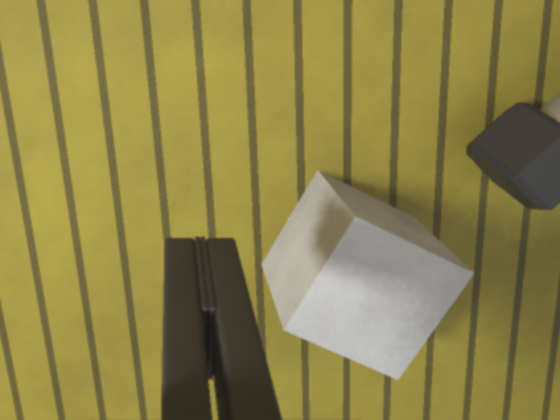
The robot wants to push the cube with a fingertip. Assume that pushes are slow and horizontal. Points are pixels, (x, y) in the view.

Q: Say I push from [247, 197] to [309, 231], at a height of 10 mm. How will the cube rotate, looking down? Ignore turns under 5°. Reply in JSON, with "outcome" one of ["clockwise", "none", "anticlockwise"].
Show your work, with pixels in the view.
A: In the view, it goes mostly right.
The center of mass is at [355, 268]. Projected to the push's height, it's at [342, 249].
The push's line passes through the center of mass.
Pushing right, through the center of mass, slides it with almost no turn.
Answer: {"outcome": "none"}
